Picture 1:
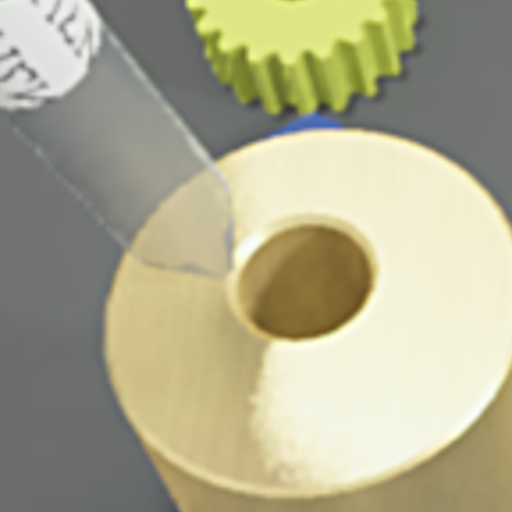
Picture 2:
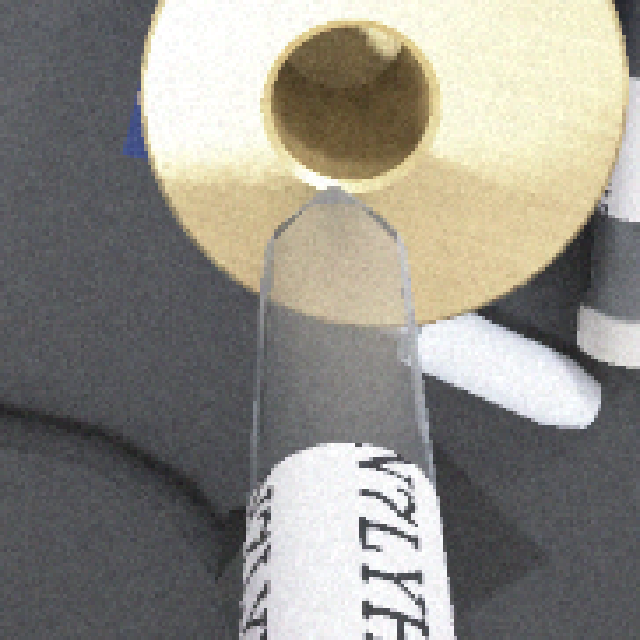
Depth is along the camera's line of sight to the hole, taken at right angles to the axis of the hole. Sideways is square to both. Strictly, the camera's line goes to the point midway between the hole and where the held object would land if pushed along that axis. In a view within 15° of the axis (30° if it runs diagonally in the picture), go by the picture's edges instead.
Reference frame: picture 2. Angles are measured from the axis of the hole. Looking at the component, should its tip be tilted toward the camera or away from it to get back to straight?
away
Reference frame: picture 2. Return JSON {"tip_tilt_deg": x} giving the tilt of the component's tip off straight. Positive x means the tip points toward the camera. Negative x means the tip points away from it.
{"tip_tilt_deg": 11}
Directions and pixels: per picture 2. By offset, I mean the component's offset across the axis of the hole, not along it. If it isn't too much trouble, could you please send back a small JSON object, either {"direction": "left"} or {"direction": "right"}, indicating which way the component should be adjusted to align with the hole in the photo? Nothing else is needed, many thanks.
{"direction": "right"}
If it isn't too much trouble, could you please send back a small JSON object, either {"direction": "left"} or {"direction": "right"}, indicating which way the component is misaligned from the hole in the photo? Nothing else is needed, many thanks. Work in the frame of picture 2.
{"direction": "left"}
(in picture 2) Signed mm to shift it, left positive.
-2.9 mm
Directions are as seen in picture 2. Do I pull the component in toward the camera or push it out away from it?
Pull it in toward the camera, 9.5 mm.
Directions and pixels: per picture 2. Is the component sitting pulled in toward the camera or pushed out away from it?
Pushed out away from the camera, 9.5 mm.
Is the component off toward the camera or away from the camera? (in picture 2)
away from the camera
